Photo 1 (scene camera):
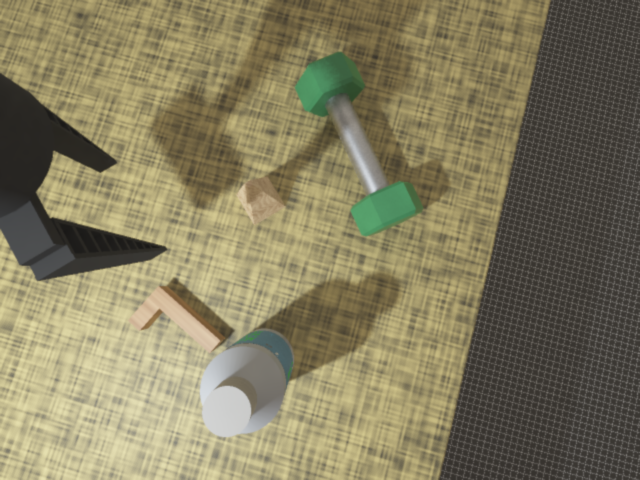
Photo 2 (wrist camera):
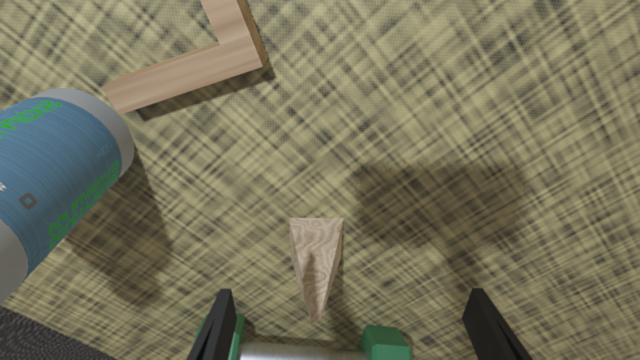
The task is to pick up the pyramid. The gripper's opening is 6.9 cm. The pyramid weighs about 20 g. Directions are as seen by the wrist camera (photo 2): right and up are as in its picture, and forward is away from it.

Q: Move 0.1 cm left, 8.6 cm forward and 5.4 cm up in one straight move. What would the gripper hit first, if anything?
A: Nothing

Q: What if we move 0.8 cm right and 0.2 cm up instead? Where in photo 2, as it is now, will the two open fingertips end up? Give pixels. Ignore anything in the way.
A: [262, 298] and [494, 297]
